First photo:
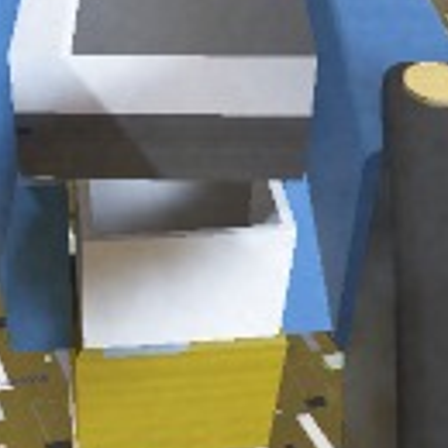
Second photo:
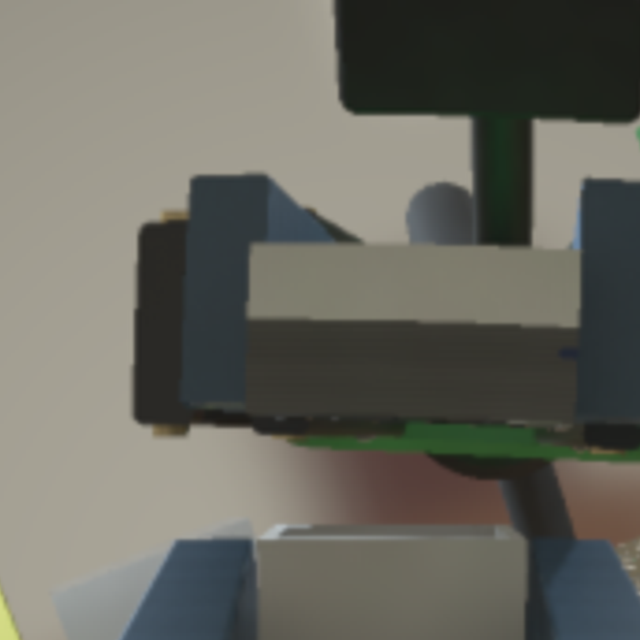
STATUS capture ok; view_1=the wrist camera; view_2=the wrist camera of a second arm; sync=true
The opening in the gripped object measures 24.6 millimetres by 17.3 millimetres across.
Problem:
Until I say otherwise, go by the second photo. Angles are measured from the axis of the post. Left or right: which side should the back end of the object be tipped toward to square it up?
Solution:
Left

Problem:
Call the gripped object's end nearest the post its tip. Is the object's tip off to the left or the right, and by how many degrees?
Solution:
The left, 2°

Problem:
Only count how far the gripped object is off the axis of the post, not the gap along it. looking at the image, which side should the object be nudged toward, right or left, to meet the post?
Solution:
left

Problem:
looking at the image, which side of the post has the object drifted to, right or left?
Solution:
right
